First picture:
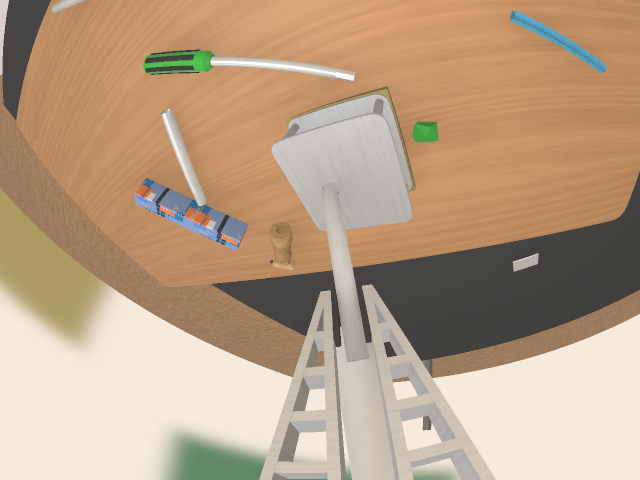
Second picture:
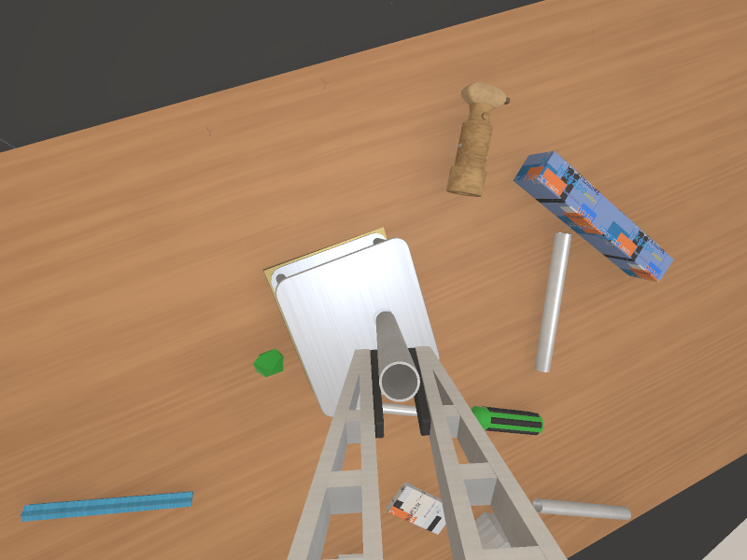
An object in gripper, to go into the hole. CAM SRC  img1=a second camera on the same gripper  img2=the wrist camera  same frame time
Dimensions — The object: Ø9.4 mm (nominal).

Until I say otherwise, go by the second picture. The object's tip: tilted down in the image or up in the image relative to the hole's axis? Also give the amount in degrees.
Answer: down, 9 degrees
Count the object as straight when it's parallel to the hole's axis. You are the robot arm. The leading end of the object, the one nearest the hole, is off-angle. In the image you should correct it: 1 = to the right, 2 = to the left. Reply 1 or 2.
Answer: 2
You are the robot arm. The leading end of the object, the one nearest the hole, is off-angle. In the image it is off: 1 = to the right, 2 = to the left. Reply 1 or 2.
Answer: 1
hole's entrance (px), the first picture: [331, 189]
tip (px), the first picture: [329, 193]
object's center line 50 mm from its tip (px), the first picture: [343, 273]
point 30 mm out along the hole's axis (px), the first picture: [319, 226]
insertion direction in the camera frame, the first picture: [0.20, -0.76, 0.62]
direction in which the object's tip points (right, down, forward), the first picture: [-0.14, -0.84, 0.52]
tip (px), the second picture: [385, 320]
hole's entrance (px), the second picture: [382, 318]
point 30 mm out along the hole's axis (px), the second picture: [407, 338]
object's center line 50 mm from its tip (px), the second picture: [390, 343]
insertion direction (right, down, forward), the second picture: [-0.32, -0.18, 0.93]
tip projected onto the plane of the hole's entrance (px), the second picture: [382, 318]
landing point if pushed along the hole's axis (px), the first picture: [331, 189]
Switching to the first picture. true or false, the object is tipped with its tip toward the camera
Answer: true
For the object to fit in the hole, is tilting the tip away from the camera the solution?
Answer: Yes
